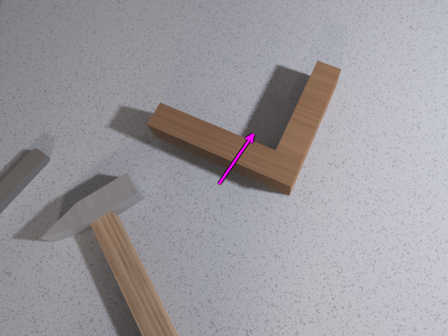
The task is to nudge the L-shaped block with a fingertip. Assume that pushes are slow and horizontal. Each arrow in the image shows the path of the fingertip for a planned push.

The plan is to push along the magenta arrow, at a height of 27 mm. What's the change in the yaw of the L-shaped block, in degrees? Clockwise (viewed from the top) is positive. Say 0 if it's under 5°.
0
